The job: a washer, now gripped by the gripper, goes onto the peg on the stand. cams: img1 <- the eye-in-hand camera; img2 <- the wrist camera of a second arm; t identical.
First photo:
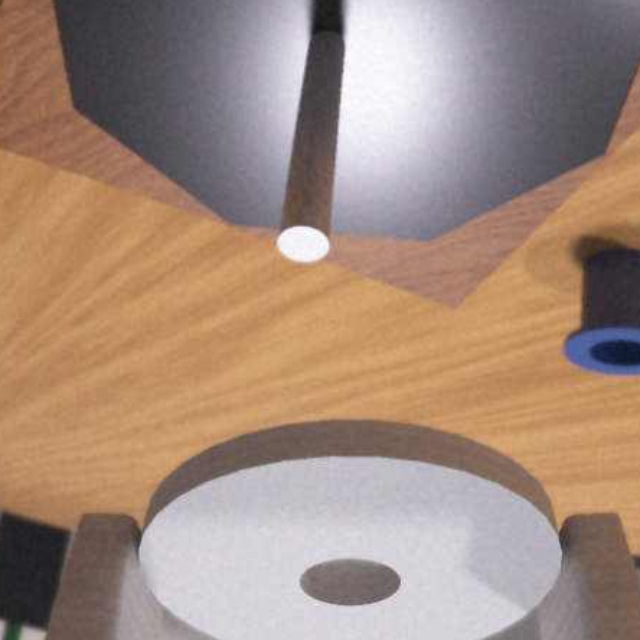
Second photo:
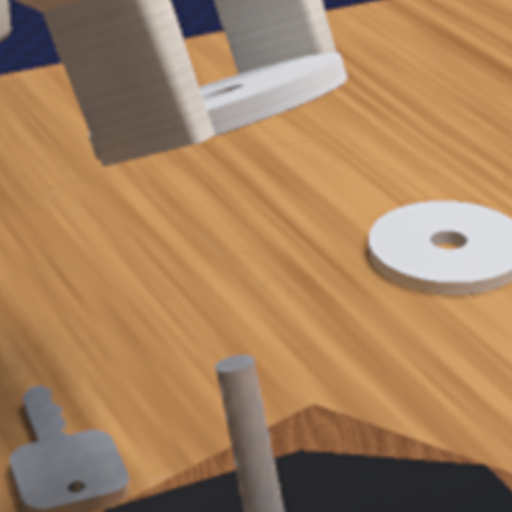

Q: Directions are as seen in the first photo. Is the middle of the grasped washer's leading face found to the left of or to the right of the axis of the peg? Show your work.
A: Leading end at [350, 548], peg at [303, 244]
Gap along the axis ≈ 42.4 mm
Pushed straight on, it lands at [364, 256]
Its miss has a component of 61.8 px to the right
Scale that way ≈ 7.24 px/mm
Offset = 61.8 / 7.24 = 8.5 mm
=> right
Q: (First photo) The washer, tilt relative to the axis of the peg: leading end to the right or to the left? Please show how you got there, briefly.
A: Leading end at [350, 548]
10 mm back along its center line: [350, 630]
If it were straight, that would be at [345, 635]
The difference has a component of 3.2 px to the right
At about 9.59 px/mm, that's 3.2 / 9.59 = 0.3 mm
Its back end leans asin(0.3 / 10) = 2° that way, so its leading end points to the left
=> left
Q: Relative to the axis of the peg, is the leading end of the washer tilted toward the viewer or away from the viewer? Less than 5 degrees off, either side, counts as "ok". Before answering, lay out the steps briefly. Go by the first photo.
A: If it were straight, the washer would be seen about 69° from end-on
It's seen about 59° from end-on
Its back end leans 69 - 59 = 10° toward the viewer, so its leading end points away from the viewer
=> away
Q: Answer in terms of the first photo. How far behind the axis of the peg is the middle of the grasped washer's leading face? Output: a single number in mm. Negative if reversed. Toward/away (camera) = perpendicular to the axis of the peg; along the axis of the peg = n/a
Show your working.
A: The first photo: leading end at [350, 548], peg at [303, 244]
The second photo: leading end at [222, 118], peg at [234, 363]
Let g be the gap along the axis, d the offset away from the first photo's camera, and s the offset to the right in the first photo
s ≈ 8.5 mm
In the first photo it looks 32.1 mm out along the axis: 0.74 g + 0.67 d - 0.04 s = 32.1
In the second photo it looks 41.6 mm out along the axis: 0.93 g - 0.21 d + 0.31 s = 41.6
Solving: g = 42.3 mm, d = 1.7 mm
=> 1.7
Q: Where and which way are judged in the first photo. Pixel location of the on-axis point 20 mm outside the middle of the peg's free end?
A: [290, 365]
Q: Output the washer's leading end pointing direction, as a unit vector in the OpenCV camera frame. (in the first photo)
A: [0.00, -0.72, 0.70]
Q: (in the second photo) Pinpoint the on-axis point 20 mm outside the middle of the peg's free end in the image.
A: [213, 257]
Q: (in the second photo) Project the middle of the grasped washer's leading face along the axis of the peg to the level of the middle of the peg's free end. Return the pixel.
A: [265, 343]
